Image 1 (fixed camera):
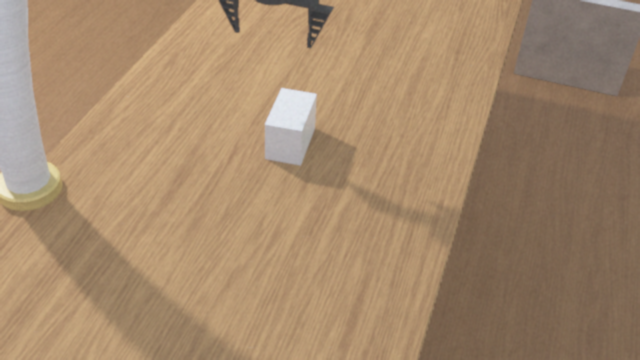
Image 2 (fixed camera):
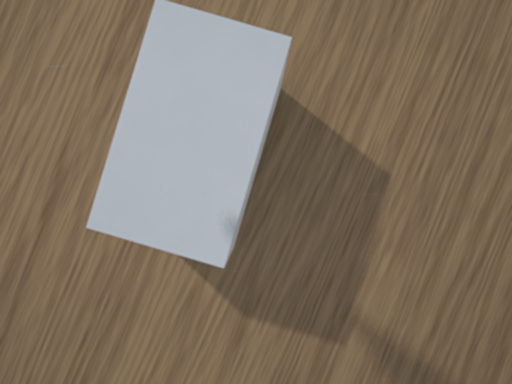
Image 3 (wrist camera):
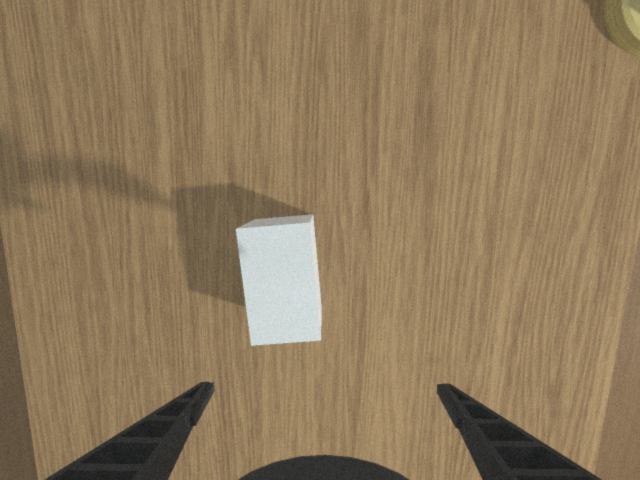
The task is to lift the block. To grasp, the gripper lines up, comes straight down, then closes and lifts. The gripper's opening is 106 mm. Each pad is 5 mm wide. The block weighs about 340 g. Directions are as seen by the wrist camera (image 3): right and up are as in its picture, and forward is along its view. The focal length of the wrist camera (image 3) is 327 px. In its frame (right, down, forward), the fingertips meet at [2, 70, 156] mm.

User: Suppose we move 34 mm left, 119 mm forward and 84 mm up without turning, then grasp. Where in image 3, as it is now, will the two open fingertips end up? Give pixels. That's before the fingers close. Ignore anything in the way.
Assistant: [220, 223] and [345, 223]

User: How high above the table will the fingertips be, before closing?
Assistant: 42 mm

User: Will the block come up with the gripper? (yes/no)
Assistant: yes

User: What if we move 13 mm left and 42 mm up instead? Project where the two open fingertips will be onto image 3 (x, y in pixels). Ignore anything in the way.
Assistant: [186, 298] and [408, 298]

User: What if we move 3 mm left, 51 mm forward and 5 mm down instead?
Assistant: [235, 358] and [403, 359]

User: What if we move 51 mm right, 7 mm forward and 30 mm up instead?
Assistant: [321, 320] and [535, 321]

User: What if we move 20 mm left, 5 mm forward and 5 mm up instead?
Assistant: [176, 372] and [391, 374]

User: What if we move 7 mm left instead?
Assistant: [199, 386] and [421, 388]

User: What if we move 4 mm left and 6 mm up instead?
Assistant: [207, 374] and [429, 375]

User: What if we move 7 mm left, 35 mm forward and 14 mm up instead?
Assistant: [222, 335] and [403, 336]
